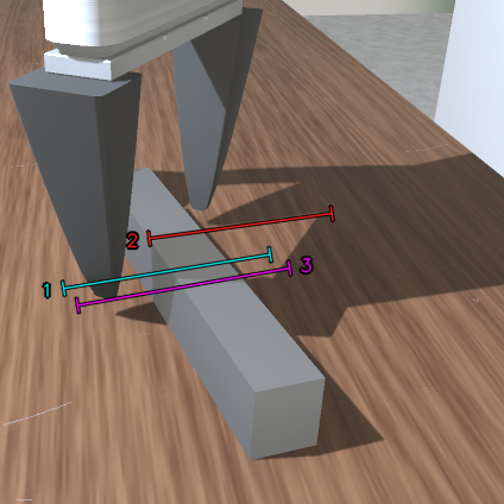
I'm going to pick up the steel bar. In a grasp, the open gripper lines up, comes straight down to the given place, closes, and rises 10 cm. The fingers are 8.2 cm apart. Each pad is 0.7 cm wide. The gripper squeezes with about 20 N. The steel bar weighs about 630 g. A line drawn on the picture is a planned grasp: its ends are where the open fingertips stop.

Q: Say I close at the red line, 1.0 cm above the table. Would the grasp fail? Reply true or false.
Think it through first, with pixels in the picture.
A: Open fingertips: [149, 238] and [331, 213]
Way in: a finger hits the steel bar at [146, 204].
Answer: true
